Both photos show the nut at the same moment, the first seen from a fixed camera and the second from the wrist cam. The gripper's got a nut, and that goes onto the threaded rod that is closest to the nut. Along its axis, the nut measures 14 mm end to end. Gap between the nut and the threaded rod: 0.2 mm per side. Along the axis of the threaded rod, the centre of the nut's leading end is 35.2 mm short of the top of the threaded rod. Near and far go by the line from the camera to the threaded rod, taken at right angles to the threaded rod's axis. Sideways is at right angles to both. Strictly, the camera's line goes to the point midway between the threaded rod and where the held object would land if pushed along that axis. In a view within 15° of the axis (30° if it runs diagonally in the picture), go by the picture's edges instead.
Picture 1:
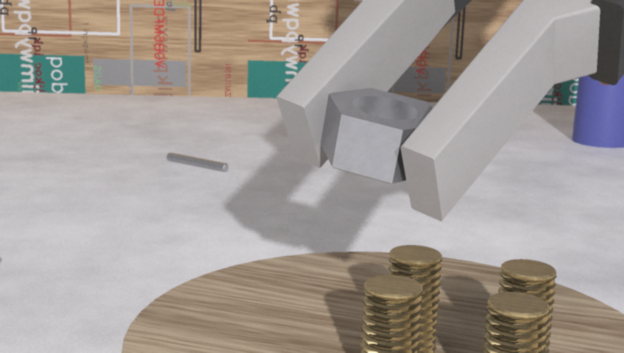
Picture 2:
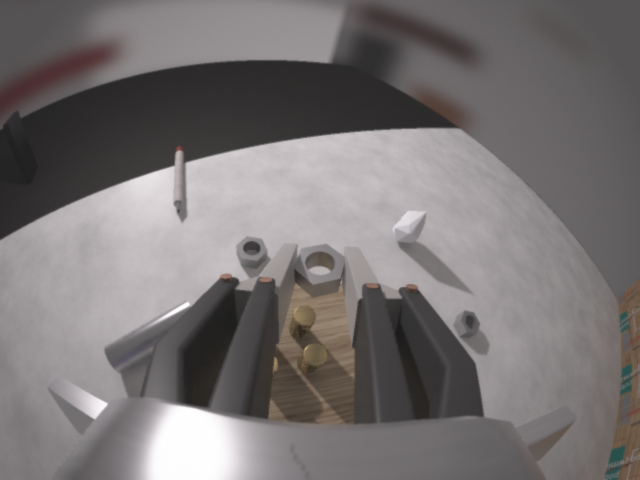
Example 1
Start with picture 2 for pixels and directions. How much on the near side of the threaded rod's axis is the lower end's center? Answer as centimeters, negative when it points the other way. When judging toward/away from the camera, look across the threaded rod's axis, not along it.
-0.96
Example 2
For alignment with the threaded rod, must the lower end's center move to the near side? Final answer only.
Yes
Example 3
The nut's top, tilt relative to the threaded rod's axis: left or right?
Left
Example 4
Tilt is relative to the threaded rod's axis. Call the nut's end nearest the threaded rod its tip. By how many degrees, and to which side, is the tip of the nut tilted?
12° to the right
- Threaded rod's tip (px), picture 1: [393, 284]
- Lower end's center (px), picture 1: [375, 159]
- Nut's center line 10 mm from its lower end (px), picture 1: [383, 121]
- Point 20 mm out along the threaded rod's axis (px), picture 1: [397, 211]
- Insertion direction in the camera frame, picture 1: [-0.03, 0.97, 0.24]
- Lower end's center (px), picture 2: [319, 277]
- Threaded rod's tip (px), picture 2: [305, 314]
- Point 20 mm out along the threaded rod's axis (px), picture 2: [310, 302]
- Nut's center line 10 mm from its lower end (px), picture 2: [319, 266]
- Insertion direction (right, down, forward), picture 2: [-0.22, 0.63, 0.75]
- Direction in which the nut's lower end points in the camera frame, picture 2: [-0.03, 0.69, 0.72]
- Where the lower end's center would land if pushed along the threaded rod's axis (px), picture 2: [308, 302]
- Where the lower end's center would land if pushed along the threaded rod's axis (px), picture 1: [369, 293]
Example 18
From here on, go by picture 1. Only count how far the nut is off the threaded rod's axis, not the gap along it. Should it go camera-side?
No.
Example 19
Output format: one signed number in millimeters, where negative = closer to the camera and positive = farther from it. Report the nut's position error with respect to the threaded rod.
-7.6
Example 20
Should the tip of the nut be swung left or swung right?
It should be swung right.
